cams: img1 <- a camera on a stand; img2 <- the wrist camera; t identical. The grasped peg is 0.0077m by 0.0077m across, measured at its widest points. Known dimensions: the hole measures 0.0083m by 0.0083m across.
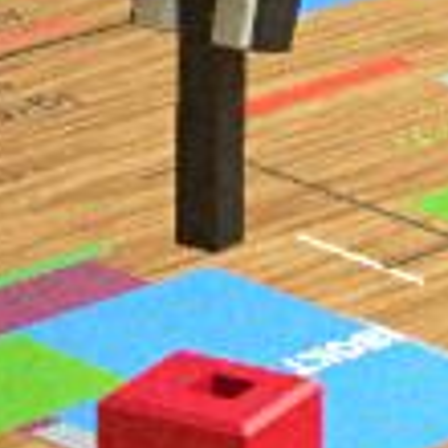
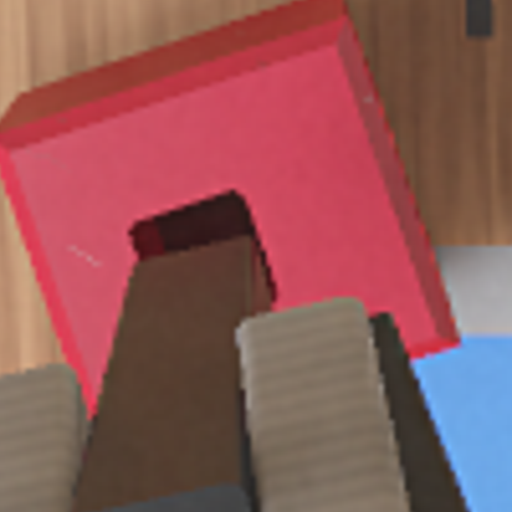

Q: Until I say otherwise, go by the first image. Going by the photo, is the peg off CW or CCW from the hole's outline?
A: It's off 5° CW.

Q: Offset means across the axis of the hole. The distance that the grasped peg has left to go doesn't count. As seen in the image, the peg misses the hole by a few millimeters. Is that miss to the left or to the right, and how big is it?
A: To the left, 1.8 mm

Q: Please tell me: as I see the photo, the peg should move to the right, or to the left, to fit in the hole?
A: To the right

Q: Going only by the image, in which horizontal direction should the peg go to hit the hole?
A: Rightward
